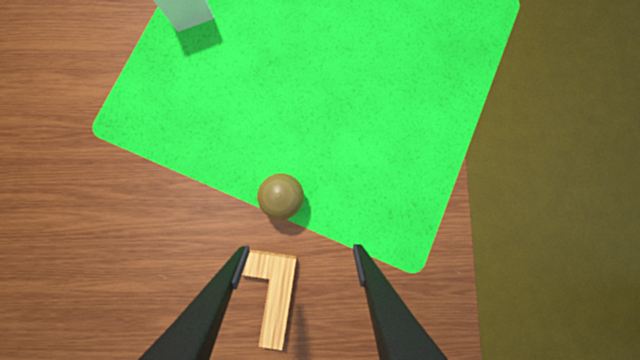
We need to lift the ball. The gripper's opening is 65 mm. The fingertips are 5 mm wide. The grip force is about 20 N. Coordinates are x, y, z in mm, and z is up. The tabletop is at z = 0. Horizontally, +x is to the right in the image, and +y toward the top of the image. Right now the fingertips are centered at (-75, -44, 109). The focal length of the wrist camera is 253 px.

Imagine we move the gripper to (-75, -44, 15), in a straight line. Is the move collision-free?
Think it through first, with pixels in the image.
Path of the gripper's tip: (301, 247) to (307, 233)
Height above the table: 109 mm to 15 mm
Nothing is in the way.
Answer: Yes
